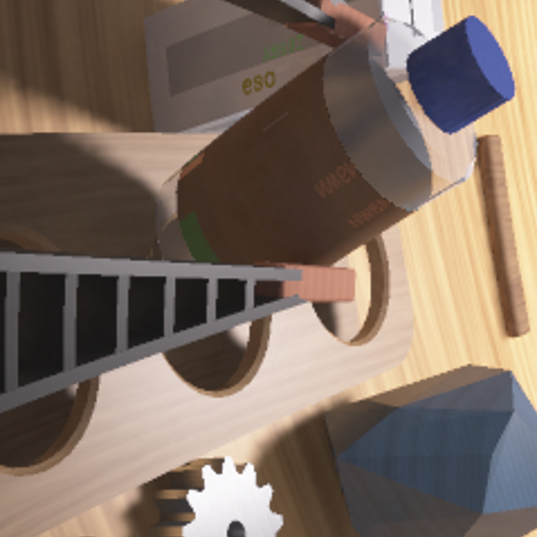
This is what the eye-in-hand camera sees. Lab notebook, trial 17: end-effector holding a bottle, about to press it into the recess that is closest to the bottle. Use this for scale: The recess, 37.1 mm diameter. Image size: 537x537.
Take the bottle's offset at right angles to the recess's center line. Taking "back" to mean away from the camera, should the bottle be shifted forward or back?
back
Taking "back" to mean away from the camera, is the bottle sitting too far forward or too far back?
too far forward
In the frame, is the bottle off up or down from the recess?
up
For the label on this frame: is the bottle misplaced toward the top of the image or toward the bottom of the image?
Top
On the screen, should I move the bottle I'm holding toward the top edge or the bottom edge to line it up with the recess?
bottom
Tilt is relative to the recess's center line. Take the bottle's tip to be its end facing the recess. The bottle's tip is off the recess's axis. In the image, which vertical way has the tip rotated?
Down
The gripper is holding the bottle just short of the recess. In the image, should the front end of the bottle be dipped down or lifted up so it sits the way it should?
up
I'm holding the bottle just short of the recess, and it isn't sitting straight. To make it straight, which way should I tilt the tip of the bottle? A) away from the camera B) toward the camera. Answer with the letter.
A
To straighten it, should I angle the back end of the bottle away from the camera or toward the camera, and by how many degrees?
Toward the camera, 3 degrees
